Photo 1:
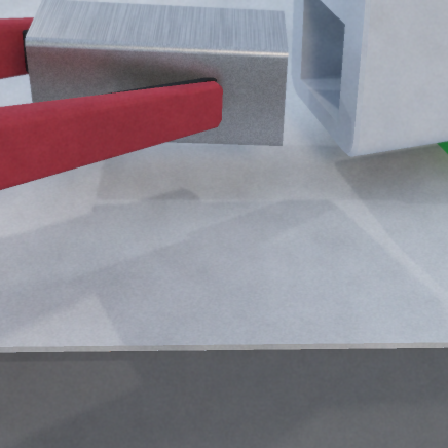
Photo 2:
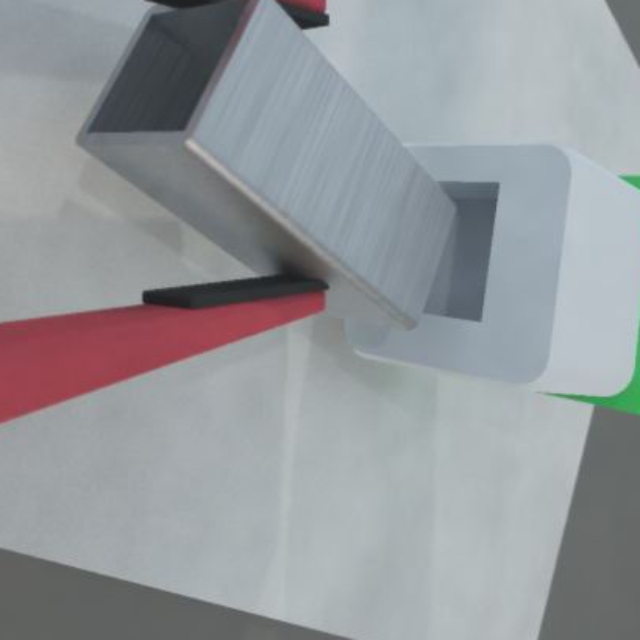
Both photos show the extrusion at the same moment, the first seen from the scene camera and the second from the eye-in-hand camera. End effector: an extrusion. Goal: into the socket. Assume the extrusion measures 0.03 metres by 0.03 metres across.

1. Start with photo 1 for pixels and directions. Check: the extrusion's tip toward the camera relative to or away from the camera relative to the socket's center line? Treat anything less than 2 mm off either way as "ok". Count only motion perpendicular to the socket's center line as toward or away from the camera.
Toward
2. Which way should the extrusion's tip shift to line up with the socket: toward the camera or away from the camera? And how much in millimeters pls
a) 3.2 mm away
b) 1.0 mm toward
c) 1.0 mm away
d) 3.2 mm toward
a
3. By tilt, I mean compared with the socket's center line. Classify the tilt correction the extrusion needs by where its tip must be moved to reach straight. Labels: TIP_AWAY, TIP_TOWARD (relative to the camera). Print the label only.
TIP_AWAY
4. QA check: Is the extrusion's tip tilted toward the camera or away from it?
The tip is tilted 15° toward the camera.
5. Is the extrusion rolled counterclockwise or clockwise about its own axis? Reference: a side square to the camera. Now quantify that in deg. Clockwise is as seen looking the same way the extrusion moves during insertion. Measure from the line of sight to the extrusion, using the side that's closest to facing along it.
Clockwise, 25°
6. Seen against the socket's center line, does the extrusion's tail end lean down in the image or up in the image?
Up
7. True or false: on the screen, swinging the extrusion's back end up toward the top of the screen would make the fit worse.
True
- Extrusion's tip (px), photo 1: (283, 78)
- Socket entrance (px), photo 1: (321, 54)
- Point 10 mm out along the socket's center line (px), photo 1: (289, 57)
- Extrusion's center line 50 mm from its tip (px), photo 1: (108, 70)
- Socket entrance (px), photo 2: (431, 246)
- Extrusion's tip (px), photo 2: (380, 258)
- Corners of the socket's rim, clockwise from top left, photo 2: (388, 179), (500, 182), (481, 322), (369, 304)
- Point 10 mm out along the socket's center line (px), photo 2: (406, 238)
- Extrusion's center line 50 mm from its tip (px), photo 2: (238, 131)
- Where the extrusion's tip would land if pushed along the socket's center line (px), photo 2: (416, 267)
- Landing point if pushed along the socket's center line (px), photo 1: (327, 72)
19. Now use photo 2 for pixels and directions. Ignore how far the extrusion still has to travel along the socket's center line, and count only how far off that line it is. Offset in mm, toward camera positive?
-2.7 mm
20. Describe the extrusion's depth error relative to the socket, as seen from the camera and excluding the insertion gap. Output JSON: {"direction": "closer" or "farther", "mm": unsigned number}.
{"direction": "farther", "mm": 2.7}
